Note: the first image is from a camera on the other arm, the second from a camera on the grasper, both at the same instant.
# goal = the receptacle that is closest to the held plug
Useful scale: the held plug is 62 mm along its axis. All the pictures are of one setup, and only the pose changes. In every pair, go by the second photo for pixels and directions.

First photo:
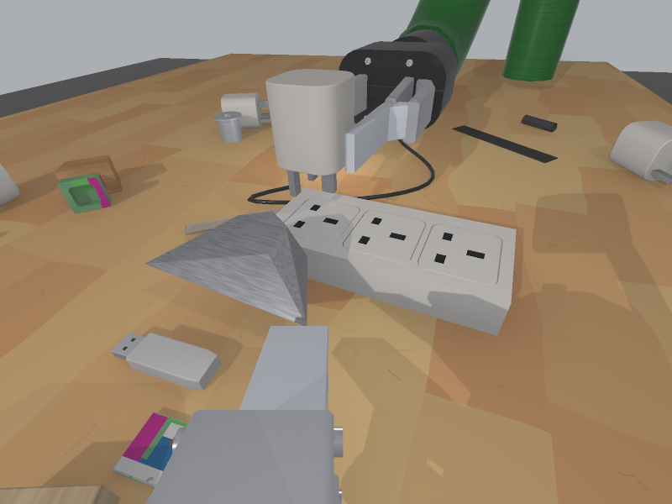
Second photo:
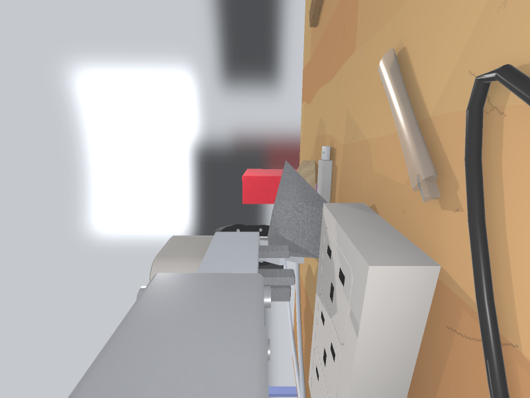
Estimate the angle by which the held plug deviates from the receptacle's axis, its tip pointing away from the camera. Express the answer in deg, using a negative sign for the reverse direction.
0
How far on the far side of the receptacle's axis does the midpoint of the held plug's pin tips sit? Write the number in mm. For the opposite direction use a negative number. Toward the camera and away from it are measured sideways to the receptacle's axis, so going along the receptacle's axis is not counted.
0
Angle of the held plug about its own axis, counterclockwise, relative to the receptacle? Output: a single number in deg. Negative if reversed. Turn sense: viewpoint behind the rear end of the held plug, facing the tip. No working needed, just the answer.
0
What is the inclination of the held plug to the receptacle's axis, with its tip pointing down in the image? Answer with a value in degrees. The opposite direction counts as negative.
0
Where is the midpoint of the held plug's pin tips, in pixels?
[291, 279]
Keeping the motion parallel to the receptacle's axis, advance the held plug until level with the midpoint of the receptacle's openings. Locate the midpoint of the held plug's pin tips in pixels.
[333, 279]

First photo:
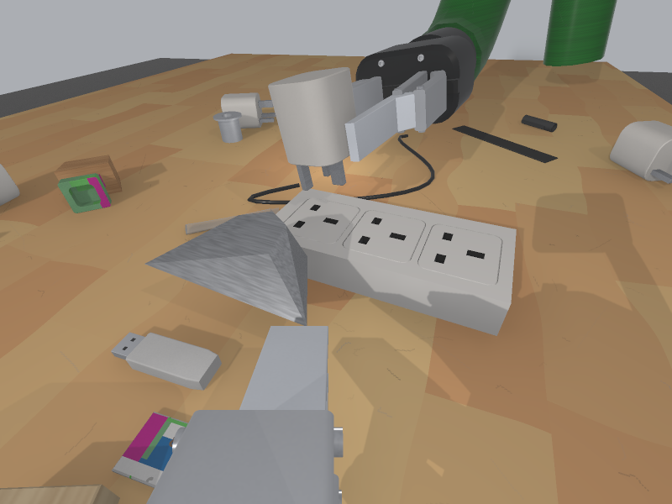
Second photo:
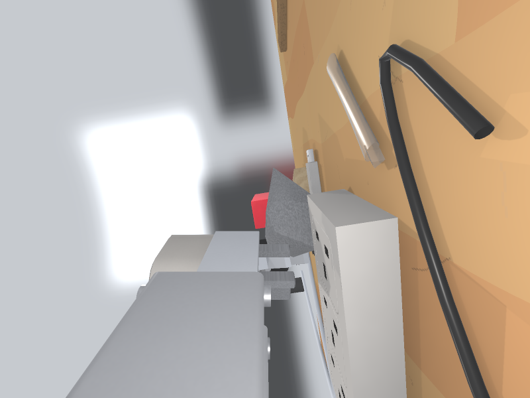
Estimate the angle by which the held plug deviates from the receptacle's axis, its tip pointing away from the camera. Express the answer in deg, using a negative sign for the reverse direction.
5
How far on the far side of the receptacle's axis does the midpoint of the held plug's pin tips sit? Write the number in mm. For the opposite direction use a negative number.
-10
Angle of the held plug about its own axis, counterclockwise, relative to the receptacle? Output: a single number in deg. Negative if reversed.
-11
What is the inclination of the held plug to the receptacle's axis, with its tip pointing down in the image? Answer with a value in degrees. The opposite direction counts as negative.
8
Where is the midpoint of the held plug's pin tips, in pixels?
[291, 279]
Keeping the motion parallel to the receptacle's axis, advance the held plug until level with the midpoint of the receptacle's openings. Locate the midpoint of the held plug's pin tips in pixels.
[329, 273]

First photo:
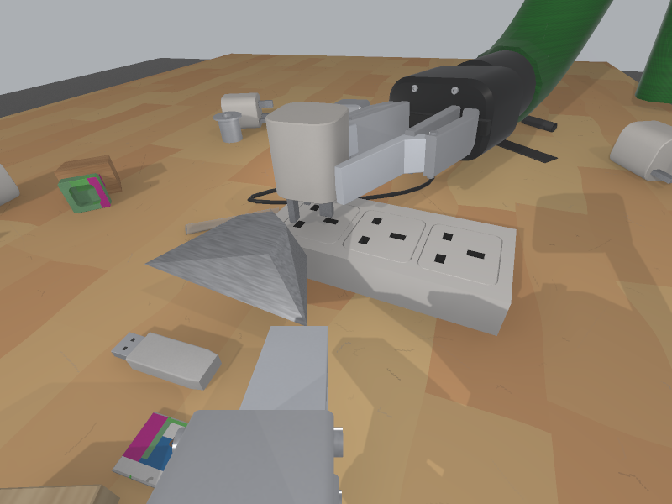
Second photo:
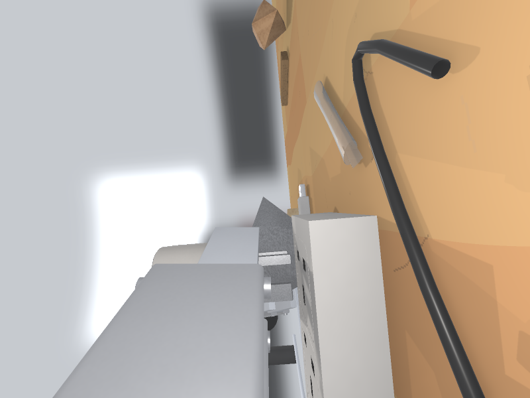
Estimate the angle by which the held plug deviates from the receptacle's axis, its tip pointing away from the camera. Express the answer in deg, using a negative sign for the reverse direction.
0
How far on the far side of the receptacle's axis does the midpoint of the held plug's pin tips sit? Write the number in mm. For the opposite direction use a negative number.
2
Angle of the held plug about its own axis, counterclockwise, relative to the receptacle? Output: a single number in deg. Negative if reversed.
6
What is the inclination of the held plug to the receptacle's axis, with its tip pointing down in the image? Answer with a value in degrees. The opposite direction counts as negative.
0
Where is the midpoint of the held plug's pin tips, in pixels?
[291, 275]
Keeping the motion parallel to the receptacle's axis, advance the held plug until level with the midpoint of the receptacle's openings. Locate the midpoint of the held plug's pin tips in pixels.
[301, 274]

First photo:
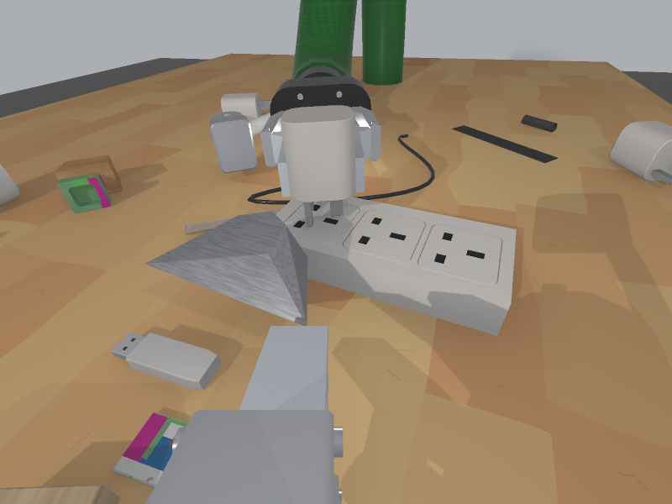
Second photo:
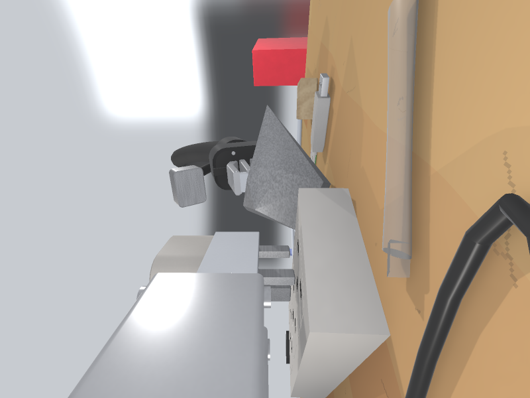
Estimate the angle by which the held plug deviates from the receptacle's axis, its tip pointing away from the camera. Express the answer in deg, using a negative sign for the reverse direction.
3
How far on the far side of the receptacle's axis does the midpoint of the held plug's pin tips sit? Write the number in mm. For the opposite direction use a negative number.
3
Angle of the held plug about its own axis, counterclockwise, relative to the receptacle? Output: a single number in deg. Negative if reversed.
27
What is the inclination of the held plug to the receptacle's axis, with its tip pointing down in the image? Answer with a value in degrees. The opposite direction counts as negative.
-1
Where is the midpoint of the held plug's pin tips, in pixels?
[291, 279]
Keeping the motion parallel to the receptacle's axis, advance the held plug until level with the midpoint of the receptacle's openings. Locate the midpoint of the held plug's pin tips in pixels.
[297, 279]
